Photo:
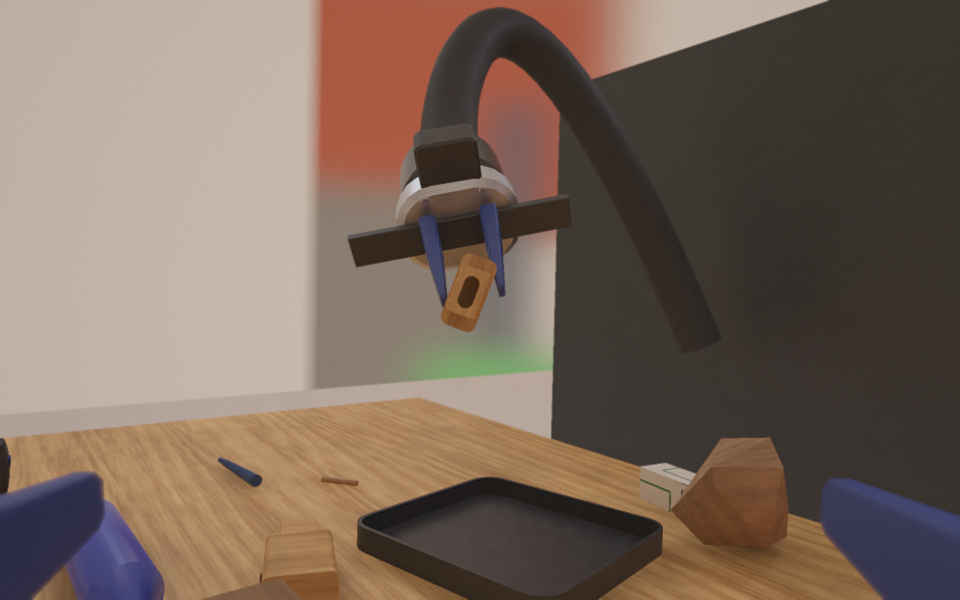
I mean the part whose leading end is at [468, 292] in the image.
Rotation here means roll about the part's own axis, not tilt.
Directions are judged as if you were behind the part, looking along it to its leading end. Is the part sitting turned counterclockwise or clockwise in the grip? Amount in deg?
32° counterclockwise

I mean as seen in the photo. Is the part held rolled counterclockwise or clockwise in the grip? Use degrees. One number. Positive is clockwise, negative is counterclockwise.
+32

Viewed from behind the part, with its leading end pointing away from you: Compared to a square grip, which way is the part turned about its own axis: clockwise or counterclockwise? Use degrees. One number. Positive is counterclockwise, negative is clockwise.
+32

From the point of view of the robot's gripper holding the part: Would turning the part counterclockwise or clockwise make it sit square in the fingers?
Clockwise
